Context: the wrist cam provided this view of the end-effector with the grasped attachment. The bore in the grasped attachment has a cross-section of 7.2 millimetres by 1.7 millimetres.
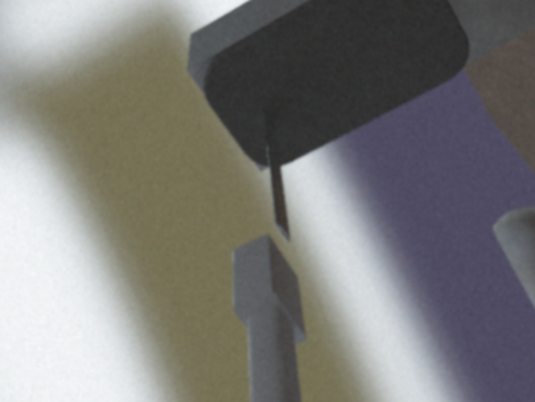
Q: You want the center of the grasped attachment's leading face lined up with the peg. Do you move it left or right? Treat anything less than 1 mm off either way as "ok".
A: right
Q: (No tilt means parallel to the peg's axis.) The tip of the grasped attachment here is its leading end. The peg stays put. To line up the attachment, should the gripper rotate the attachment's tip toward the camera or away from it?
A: Rotate the tip 2° toward the camera.
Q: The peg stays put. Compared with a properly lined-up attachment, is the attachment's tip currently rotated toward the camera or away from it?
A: The tip is rotated 2° away from the camera.
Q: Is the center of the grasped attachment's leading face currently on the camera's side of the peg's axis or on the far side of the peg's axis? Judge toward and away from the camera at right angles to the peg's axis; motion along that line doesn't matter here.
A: far side
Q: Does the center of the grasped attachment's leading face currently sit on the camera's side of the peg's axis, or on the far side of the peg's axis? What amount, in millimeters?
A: 0.8 mm to the far side
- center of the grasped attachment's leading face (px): [265, 263]
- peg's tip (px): [282, 233]
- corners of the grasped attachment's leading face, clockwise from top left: [231, 249], [268, 232], [299, 278], [263, 294]
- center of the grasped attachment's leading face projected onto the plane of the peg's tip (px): [263, 238]
